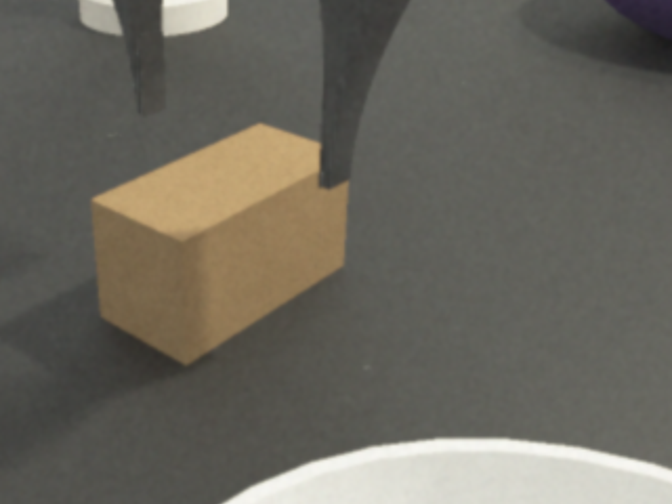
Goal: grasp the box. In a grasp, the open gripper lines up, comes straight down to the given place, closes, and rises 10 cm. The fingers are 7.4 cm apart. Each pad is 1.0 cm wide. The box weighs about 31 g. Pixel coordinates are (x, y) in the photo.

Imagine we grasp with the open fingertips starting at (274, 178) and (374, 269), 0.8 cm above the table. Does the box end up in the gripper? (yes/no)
no
